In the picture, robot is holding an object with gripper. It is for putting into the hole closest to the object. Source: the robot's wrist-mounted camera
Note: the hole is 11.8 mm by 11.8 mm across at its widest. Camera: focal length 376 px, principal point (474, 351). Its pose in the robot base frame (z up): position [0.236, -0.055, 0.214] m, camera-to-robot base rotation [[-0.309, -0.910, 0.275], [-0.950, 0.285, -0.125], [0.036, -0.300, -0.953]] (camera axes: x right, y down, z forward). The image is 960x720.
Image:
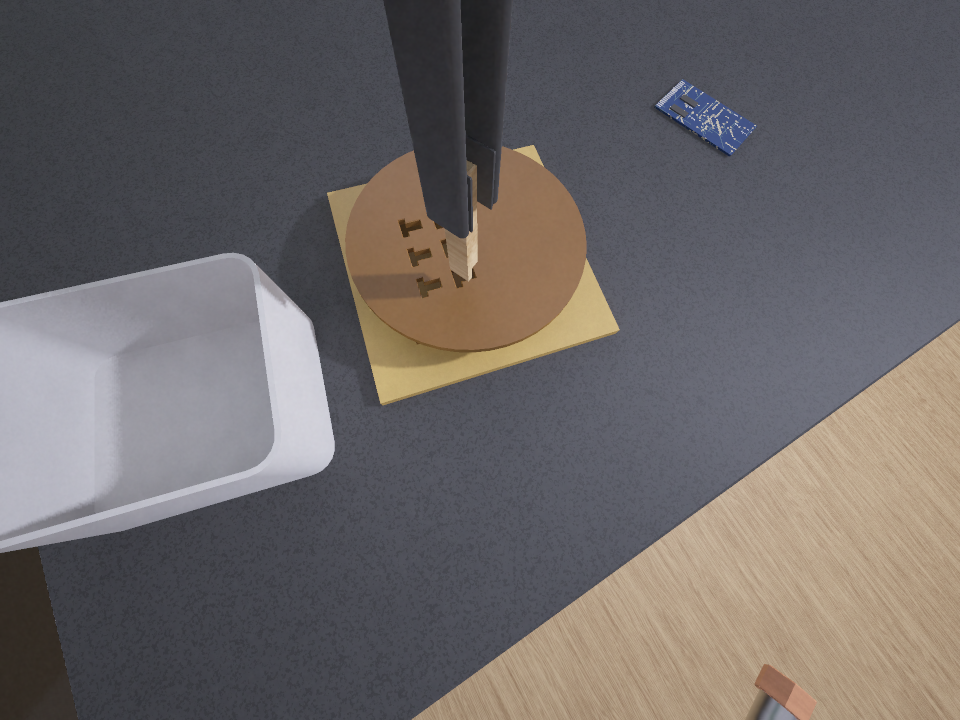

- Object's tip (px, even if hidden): (466, 267)
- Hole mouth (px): (464, 275)
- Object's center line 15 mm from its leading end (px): (465, 251)
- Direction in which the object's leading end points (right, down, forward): [0.01, 0.28, 0.96]
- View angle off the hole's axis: 29°
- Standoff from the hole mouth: 14 mm
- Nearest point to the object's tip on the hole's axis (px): (464, 261)
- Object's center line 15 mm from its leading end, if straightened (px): (466, 251)
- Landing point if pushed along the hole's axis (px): (465, 281)
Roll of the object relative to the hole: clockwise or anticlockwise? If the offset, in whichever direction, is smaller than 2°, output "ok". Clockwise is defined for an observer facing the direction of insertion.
Anticlockwise
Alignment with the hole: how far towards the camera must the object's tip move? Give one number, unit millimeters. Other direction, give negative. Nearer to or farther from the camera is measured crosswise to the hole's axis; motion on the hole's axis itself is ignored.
-3
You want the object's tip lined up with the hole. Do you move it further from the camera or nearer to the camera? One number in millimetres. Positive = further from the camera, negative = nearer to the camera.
3
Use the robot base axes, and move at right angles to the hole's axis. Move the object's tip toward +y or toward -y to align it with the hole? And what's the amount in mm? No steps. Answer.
0 mm
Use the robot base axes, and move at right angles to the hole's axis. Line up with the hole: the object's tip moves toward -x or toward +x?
+x
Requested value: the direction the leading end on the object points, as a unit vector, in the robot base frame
[0.00, -0.05, -1.00]
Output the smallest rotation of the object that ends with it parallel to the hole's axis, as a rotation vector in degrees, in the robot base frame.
[3, 0, 0]
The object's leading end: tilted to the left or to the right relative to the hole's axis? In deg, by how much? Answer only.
2° right
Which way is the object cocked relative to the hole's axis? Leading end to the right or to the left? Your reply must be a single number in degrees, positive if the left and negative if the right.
-2
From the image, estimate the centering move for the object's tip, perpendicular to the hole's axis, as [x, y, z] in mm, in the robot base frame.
[3.5, -0.1, 0.0]
